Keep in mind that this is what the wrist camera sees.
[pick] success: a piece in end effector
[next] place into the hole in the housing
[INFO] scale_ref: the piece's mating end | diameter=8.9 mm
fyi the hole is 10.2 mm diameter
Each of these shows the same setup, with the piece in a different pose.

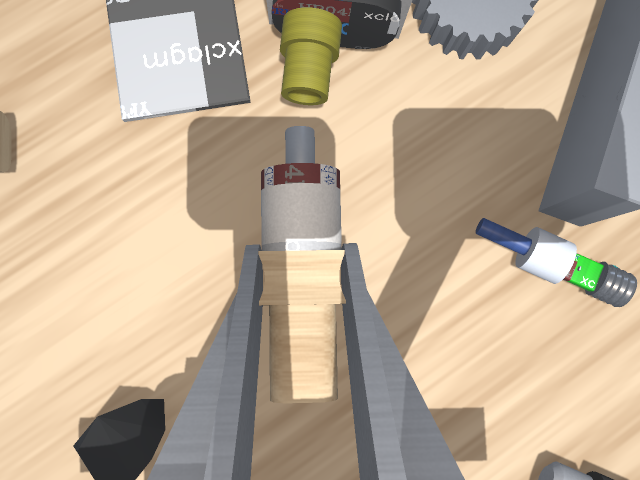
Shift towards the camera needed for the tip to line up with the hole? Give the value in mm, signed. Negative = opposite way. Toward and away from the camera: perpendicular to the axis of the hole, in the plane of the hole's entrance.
-2.4
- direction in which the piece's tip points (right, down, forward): [-0.02, -0.99, 0.12]

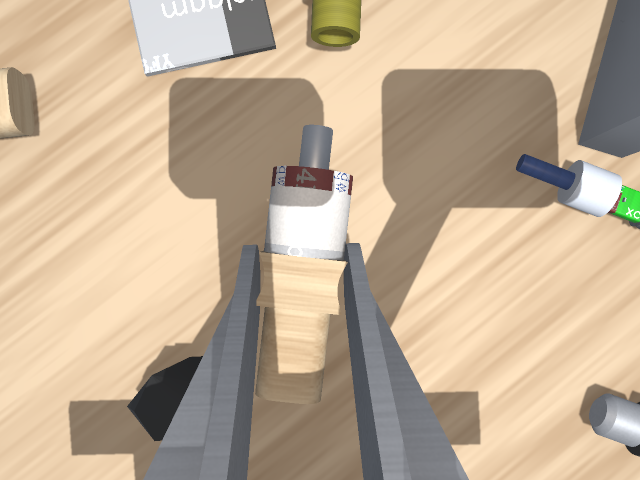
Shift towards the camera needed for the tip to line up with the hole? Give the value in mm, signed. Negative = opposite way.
0.0
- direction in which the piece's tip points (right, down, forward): [0.11, -0.99, -0.01]

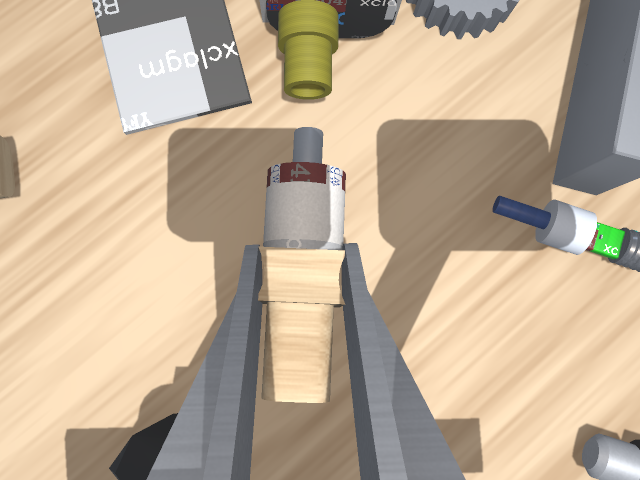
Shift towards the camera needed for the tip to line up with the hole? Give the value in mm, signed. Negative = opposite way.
1.9
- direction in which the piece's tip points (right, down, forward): [0.04, -0.99, 0.16]

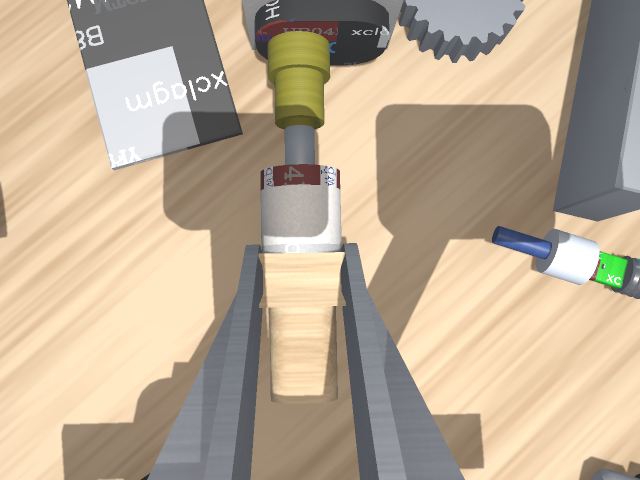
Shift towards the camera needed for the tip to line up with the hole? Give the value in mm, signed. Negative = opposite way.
2.0
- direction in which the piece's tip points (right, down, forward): [-0.02, -1.00, 0.07]

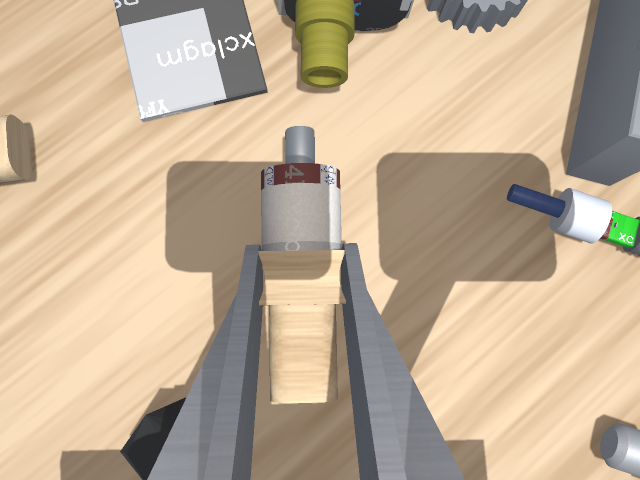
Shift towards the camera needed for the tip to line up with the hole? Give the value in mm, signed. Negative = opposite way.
-0.2
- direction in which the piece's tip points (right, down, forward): [-0.02, -0.99, 0.12]

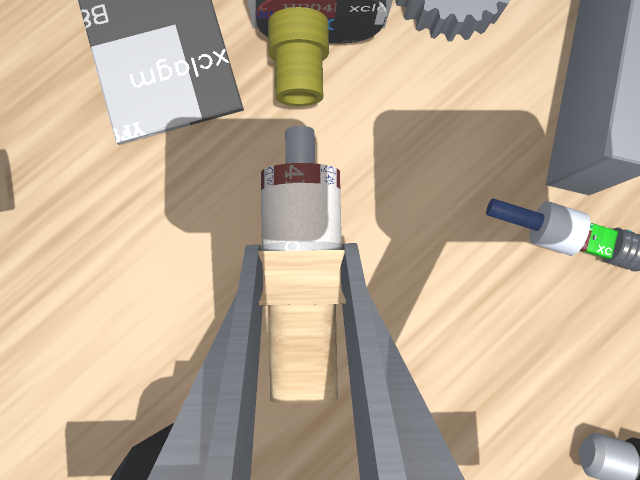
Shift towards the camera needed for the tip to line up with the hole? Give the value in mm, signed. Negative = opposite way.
0.0
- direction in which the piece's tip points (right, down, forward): [-0.02, -0.99, 0.12]

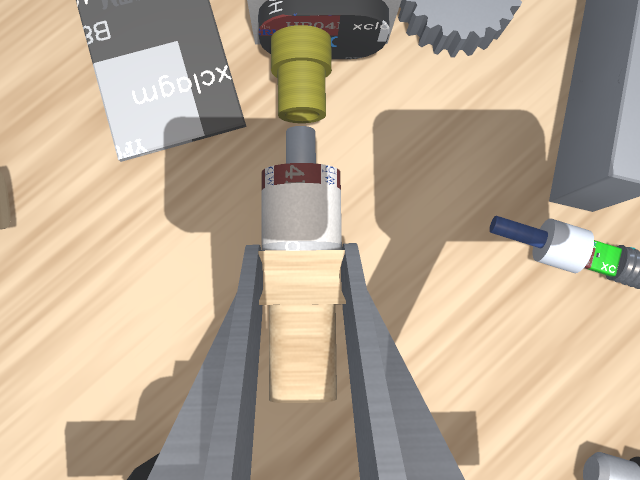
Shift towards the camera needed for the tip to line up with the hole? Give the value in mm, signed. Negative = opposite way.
0.0
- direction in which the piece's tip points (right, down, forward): [-0.01, -0.99, 0.12]
